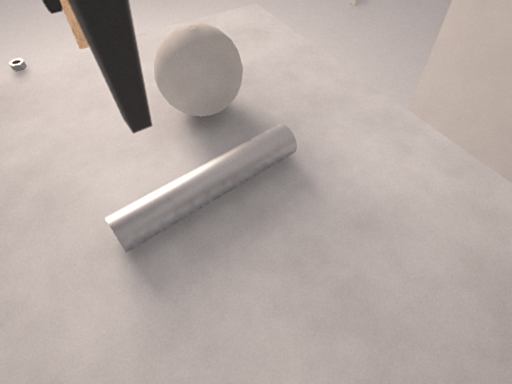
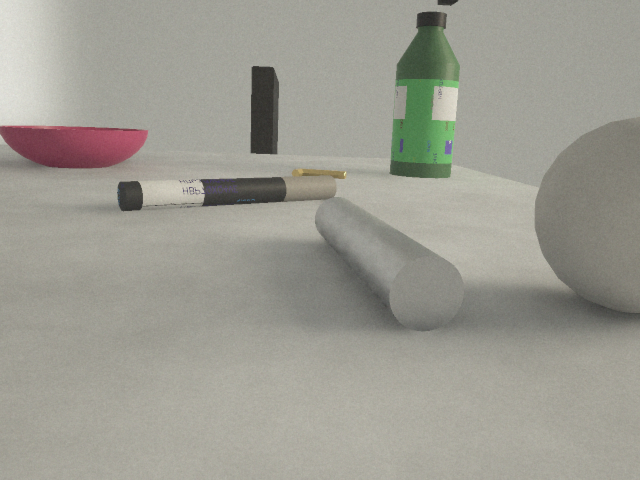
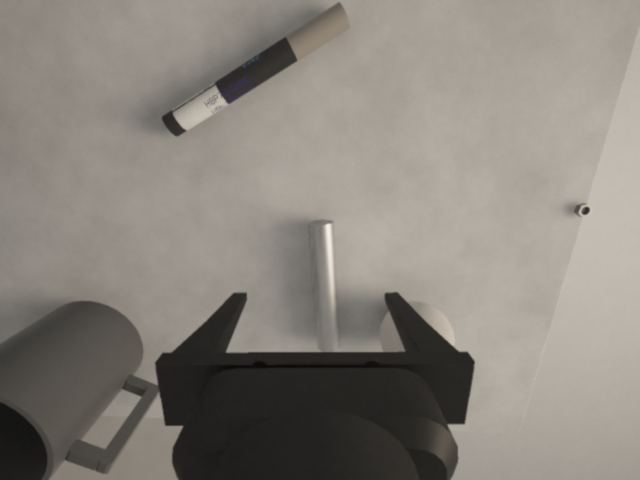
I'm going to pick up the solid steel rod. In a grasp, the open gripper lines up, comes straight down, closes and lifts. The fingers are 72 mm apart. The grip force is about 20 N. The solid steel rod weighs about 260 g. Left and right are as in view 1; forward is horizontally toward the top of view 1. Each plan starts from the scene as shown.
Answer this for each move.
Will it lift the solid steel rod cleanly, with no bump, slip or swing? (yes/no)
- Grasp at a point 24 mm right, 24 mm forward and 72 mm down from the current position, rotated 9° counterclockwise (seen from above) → no
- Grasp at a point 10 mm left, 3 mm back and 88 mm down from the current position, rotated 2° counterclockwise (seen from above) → yes
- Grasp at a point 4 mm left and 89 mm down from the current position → yes
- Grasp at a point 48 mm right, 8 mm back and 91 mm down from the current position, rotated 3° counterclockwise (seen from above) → no
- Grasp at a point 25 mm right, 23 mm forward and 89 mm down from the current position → yes
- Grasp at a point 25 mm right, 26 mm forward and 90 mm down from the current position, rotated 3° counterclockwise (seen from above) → yes
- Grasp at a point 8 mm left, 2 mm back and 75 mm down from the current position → no
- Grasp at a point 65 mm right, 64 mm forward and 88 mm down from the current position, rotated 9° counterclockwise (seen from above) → no
